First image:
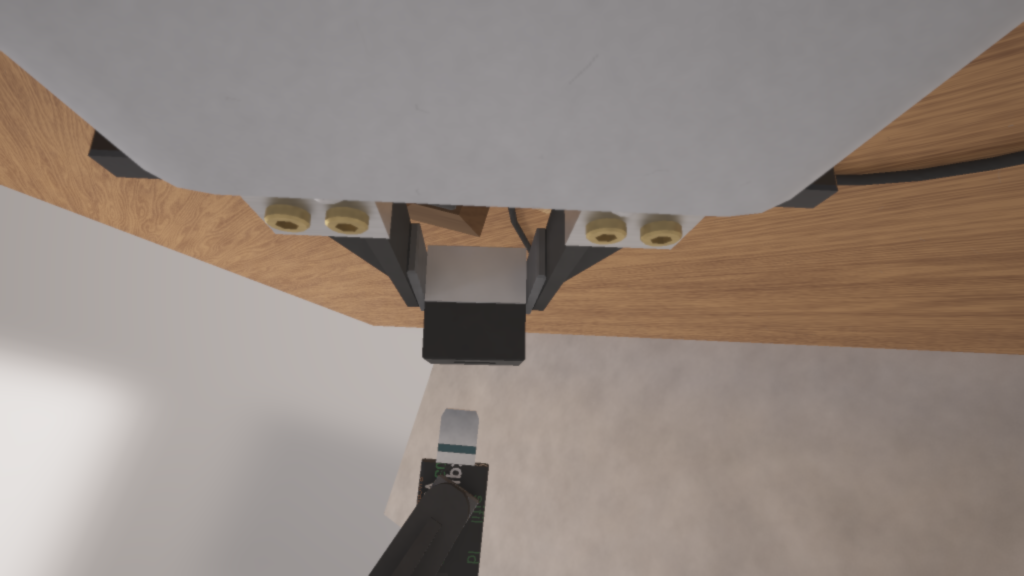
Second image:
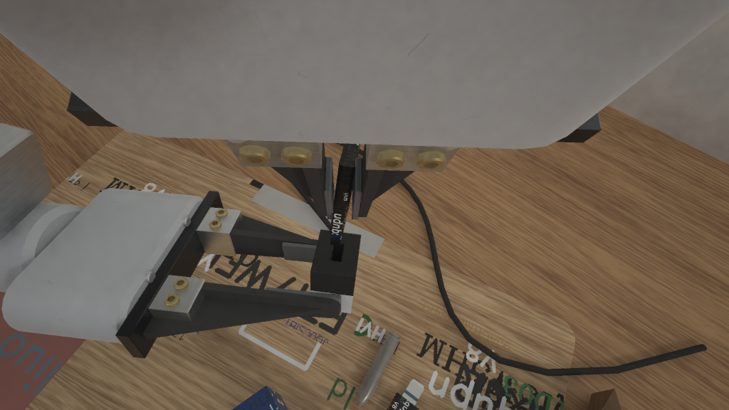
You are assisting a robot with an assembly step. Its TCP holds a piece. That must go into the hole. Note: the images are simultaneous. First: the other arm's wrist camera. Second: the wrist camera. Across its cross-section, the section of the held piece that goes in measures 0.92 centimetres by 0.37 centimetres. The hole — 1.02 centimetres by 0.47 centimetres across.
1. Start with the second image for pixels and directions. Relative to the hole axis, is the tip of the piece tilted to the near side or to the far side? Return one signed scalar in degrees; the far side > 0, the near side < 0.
5
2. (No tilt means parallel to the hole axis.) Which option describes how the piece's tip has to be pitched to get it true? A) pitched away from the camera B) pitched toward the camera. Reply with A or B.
B
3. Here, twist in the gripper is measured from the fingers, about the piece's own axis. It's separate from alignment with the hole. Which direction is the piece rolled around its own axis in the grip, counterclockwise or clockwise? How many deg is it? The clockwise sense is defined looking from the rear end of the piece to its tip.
9° clockwise
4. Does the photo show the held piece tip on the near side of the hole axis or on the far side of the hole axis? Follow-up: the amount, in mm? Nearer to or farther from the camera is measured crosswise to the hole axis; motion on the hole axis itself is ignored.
3 mm to the near side
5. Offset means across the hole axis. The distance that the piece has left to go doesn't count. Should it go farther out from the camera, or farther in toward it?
Farther out from the camera, 3 mm.
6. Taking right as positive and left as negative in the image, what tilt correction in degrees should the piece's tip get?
3°
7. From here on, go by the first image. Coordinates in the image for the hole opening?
[474, 362]
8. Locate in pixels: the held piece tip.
[461, 409]
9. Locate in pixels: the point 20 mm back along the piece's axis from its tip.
[452, 494]
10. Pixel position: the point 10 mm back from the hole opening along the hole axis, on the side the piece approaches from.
[473, 403]
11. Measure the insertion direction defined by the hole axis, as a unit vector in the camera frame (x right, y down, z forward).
[0.02, -0.98, 0.21]
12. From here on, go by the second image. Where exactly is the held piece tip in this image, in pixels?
[336, 238]
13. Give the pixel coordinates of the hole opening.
[337, 251]
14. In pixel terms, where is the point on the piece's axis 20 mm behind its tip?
[341, 205]
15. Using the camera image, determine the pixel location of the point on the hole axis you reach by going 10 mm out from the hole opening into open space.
[338, 235]
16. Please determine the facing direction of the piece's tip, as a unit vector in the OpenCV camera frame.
[-0.15, 0.67, 0.72]
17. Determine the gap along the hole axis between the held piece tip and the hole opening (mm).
12
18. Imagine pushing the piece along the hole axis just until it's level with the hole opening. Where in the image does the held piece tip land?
[335, 256]
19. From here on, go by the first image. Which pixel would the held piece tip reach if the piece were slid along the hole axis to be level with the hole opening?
[462, 362]
